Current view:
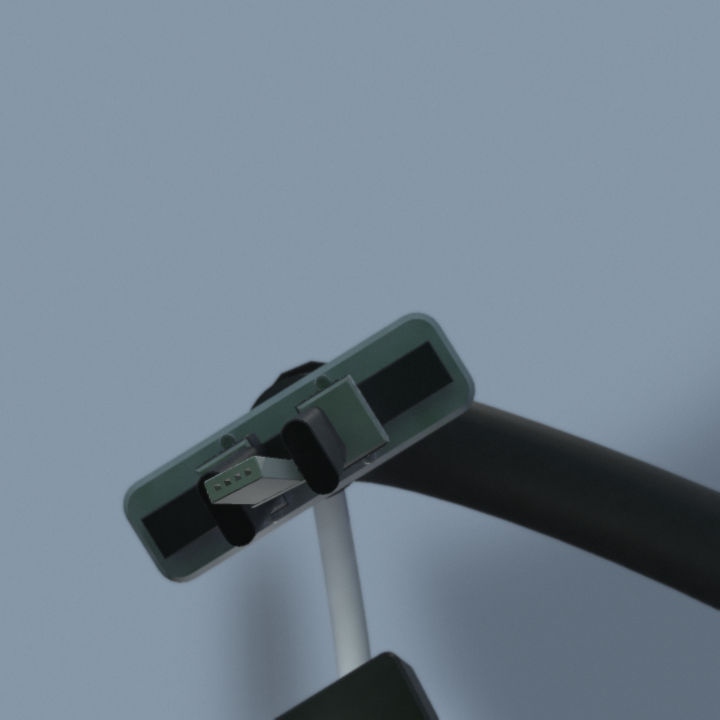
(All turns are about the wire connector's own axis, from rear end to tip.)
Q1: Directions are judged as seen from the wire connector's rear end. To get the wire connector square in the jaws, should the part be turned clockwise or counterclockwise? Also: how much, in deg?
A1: Clockwise, 8°
